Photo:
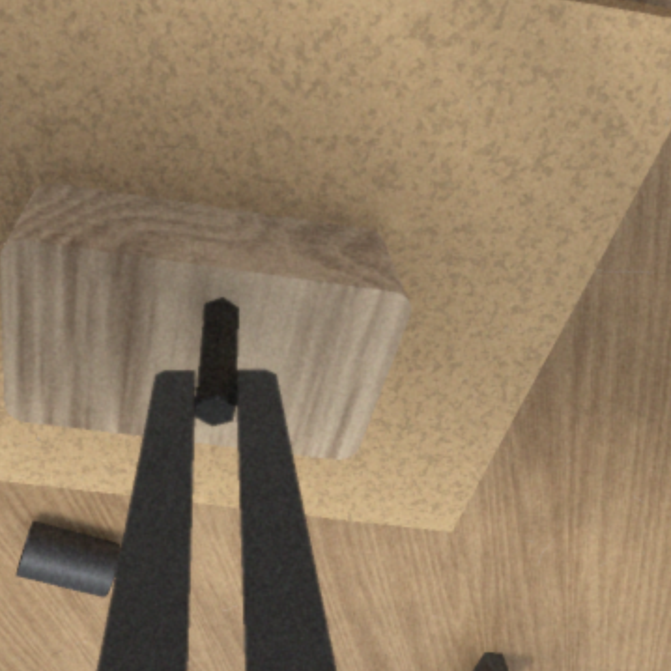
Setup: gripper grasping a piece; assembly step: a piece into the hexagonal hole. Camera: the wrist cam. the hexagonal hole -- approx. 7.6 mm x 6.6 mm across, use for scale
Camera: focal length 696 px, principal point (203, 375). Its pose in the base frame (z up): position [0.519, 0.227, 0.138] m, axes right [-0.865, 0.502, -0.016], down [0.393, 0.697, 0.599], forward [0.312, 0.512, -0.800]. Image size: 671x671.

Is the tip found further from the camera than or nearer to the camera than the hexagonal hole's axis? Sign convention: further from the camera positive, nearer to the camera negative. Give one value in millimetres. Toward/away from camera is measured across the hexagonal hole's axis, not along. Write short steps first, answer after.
Tip at (221, 313), hexagonal hole at (220, 313)
Gap along the axis ≈ 2.3 mm
Pushed straight in, it lands at (221, 306)
Its miss has a component of 7.2 px nearer to the camera
Scale that way ≈ 4.52 px/mm
Offset = 7.2 / 4.52 = 1.6 mm
Answer: -1.6

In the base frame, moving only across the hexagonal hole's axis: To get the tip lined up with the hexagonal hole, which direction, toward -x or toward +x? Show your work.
Move to the right ≈ -0.2 mm, along [-0.87, 0.49, 0.00]
Move further from the camera ≈ 1.6 mm, along [0.49, 0.87, 0.00]
x: -0.2 × -0.87 + 1.6 × 0.49 = 1.0 mm
Answer: +x

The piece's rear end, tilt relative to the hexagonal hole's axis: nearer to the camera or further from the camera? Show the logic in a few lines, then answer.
Tip at (221, 313)
20 mm back along its center line: (216, 387)
If it were straight, that would be at (221, 377)
The difference has a component of 10.2 px further from the camera
At about 4.83 px/mm, that's 10.2 / 4.83 = 2.1 mm
Its rear end leans asin(2.1 / 20) = 6° that way, so its tip points nearer to the camera
Answer: further

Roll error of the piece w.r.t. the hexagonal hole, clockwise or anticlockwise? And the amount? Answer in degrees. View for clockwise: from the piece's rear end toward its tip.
anticlockwise, 2°

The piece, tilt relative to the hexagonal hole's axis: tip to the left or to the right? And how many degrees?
right, 3°

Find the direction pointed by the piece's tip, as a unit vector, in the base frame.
[-0.09, -0.07, -0.99]

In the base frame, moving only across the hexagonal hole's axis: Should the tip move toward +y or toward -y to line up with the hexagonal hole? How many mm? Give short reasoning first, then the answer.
Move to the right ≈ -0.2 mm, along [-0.87, 0.49, 0.00]
Move further from the camera ≈ 1.6 mm, along [0.49, 0.87, 0.00]
y: -0.2 × 0.49 + 1.6 × 0.87 = 1.3 mm
Answer: +y, 1.3 mm
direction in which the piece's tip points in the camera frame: [0.06, -0.68, 0.73]
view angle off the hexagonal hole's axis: 32°
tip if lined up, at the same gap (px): (220, 320)
